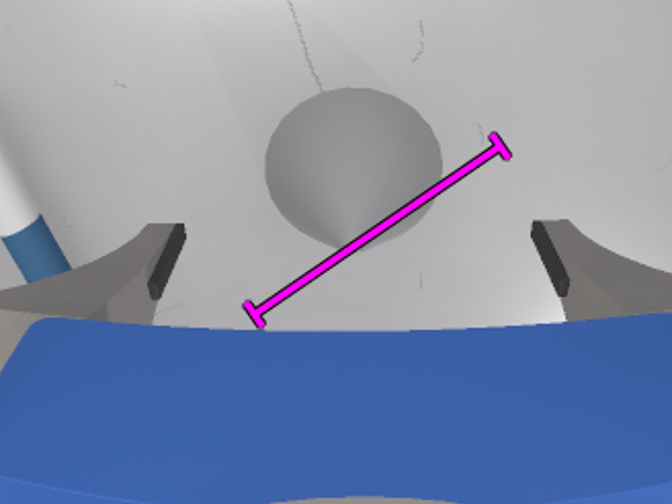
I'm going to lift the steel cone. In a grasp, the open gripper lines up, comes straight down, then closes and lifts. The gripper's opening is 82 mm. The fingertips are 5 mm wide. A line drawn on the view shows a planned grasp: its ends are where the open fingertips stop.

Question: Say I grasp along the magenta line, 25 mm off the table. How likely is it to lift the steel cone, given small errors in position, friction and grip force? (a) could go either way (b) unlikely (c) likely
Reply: b
